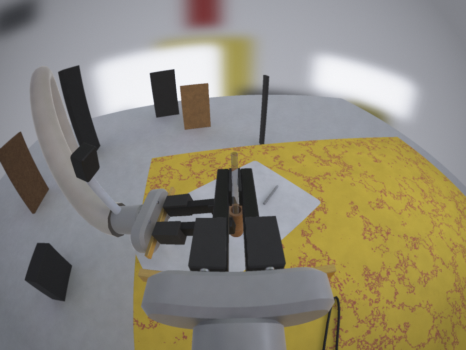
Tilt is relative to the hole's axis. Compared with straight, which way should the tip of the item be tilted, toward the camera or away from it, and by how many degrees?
Away from the camera, 6.4°

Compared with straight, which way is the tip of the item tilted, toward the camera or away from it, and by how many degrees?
Toward the camera, 6.4°

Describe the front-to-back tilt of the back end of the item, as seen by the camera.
Leaning away from the camera

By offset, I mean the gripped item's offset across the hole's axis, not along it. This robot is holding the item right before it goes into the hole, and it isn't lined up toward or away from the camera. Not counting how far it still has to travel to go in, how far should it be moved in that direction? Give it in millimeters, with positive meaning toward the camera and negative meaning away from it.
-10 mm

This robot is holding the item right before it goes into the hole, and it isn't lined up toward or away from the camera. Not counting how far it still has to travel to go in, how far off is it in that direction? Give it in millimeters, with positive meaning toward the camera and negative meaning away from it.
+10 mm
